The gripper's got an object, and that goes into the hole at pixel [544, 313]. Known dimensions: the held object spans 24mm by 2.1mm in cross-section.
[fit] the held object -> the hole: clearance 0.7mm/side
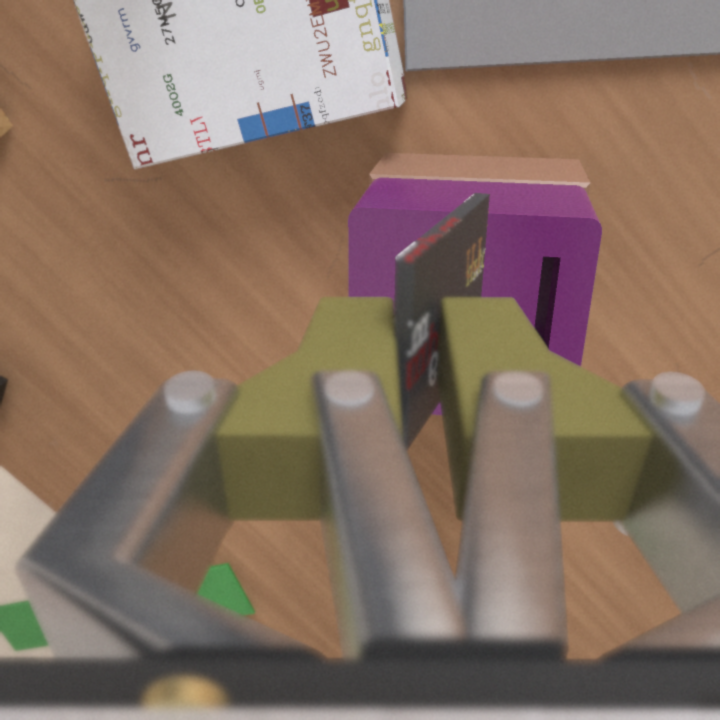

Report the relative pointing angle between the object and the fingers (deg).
25 deg

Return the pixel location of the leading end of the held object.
[476, 272]

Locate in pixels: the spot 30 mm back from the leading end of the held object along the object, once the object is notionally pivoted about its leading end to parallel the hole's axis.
[468, 361]

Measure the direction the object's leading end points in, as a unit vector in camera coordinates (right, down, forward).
[0.40, -0.41, 0.82]

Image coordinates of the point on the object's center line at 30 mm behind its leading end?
[407, 353]

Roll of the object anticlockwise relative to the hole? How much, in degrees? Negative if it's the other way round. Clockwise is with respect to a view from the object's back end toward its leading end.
0

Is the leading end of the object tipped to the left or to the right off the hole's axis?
Right

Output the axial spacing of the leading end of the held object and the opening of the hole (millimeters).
43 mm

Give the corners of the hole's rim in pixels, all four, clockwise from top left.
[542, 256], [560, 257], [546, 367], [529, 366]

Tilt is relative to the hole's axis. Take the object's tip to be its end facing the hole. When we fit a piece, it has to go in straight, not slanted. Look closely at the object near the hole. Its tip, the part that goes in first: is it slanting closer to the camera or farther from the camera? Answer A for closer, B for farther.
B

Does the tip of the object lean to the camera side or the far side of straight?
It leans to the far side, by 2°.

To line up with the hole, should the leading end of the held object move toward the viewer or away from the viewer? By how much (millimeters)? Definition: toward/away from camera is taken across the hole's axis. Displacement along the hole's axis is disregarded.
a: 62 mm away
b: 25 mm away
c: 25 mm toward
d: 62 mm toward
b

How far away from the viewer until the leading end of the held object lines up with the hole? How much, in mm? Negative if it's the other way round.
25

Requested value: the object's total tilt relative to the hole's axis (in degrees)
14 deg
